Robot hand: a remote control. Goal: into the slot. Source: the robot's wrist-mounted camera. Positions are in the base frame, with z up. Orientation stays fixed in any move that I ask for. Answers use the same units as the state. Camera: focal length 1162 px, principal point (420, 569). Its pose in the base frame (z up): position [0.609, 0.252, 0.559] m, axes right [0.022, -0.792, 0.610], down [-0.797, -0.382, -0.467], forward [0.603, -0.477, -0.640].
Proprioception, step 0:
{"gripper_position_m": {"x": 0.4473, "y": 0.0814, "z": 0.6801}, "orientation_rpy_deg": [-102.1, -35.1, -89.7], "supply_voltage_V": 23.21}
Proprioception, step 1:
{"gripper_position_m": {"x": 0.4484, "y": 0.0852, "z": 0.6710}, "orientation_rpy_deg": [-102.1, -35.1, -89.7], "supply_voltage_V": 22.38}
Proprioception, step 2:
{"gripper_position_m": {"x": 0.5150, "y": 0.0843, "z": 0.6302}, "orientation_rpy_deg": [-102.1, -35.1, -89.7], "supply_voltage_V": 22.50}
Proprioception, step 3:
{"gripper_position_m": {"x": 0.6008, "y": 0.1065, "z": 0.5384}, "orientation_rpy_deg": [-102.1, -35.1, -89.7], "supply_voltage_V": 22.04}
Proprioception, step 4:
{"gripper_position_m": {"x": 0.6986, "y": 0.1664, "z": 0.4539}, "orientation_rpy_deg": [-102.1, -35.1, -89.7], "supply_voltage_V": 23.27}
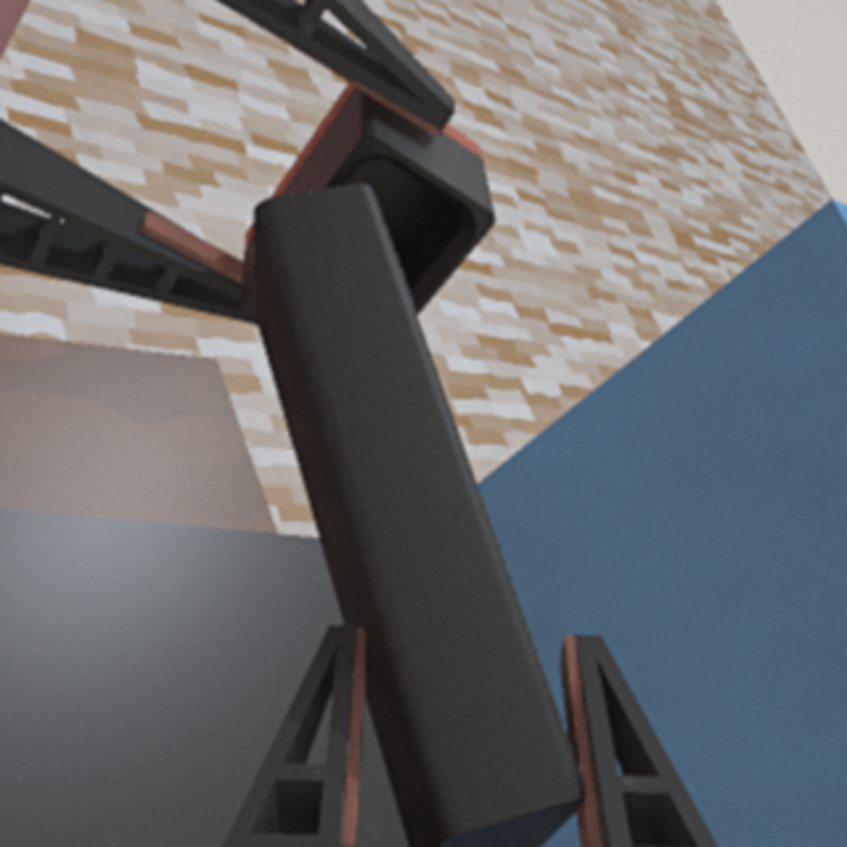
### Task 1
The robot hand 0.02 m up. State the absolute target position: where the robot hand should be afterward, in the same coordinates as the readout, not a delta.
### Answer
{"x": 0.6986, "y": 0.1664, "z": 0.4739}
